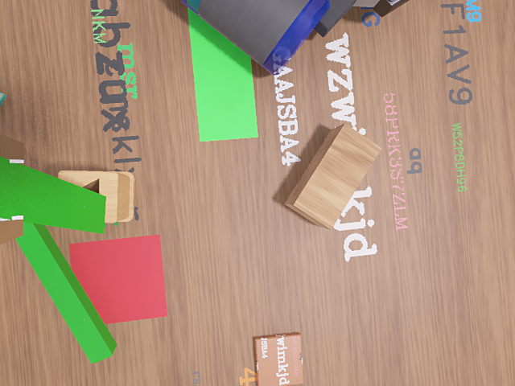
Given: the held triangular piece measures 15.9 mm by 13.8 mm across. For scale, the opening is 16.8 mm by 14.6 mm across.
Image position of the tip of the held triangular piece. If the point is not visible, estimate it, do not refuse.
[95, 215]
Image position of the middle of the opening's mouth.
[87, 196]
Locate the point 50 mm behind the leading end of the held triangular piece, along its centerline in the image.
[35, 200]
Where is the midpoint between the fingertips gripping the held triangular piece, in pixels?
[9, 188]
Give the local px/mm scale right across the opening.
2.4
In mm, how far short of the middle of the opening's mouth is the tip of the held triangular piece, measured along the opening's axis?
Hard to tell when looking along the axis: probably 3 to 26 mm. A look from the side would settle it.
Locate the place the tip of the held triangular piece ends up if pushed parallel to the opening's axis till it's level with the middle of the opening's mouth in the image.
[99, 214]
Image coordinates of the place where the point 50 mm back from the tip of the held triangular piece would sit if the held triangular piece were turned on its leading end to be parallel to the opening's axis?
[63, 222]
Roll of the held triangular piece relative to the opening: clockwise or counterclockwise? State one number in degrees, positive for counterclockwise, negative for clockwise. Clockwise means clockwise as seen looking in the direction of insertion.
0.1
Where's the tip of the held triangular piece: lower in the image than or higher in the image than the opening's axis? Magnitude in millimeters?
lower, 8 mm
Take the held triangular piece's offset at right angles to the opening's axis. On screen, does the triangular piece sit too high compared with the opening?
No
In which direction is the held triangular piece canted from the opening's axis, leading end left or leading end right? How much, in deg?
right, 10.1 deg
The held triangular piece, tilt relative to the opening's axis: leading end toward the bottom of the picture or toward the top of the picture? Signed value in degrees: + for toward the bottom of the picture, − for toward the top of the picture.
8.0
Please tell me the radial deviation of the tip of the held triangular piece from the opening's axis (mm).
9 mm
